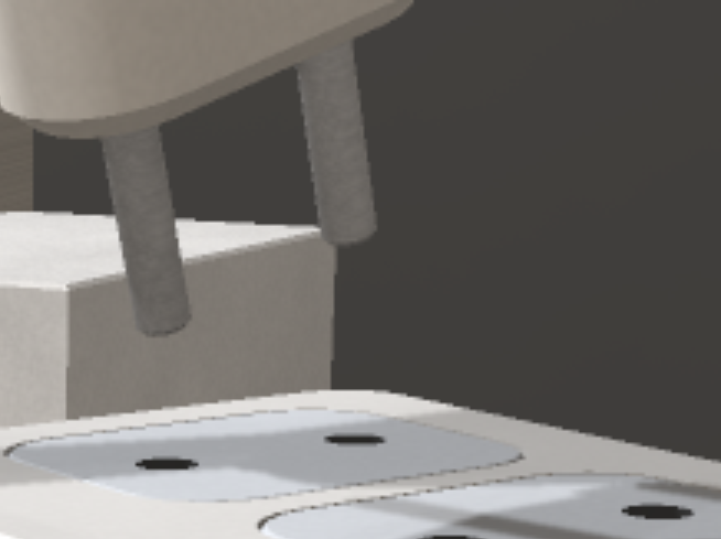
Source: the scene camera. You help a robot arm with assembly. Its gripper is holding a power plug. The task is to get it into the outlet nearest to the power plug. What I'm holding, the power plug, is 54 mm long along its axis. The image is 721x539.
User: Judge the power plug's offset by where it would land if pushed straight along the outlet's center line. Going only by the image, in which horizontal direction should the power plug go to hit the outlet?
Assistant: Rightward

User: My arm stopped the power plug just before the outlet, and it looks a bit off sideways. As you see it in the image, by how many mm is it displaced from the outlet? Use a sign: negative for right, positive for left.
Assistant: +1 mm

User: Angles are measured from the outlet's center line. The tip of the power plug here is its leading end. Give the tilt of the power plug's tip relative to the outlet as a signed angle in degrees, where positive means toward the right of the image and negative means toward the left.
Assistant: +10°

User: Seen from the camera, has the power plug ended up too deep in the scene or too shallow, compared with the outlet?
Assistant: Too shallow

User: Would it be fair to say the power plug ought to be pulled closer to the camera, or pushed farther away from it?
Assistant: pushed

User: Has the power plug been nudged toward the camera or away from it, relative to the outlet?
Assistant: Toward it

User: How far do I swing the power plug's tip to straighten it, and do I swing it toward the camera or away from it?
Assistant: 14°, toward the camera

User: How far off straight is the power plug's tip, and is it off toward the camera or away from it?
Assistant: 14°, away from the camera

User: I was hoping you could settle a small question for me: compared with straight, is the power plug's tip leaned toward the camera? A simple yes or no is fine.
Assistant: No

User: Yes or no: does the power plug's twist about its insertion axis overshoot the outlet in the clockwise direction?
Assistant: No

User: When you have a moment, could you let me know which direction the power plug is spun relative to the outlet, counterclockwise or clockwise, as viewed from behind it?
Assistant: Counterclockwise

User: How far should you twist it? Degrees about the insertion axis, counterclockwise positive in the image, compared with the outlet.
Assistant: -3
